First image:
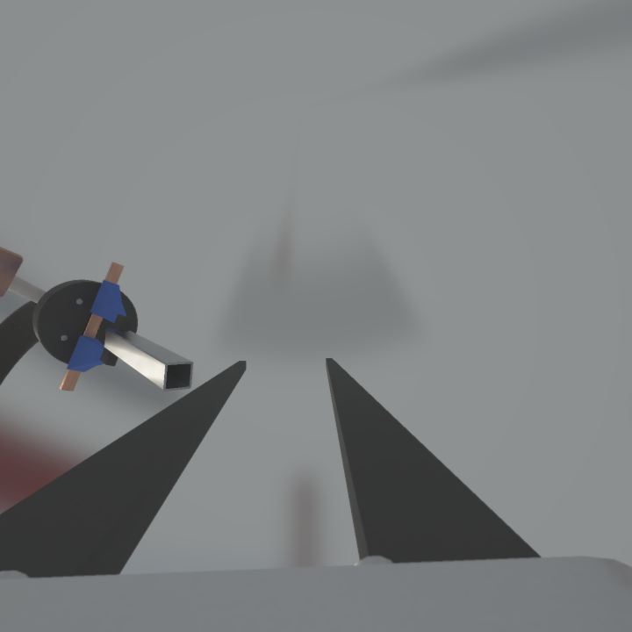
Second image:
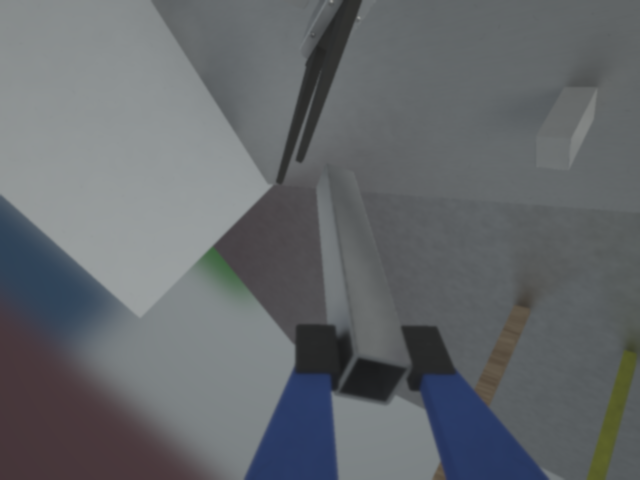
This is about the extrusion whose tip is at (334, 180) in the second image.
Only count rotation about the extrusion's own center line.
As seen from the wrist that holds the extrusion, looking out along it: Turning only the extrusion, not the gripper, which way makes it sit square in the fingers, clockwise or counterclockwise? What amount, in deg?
16.1 degrees counterclockwise
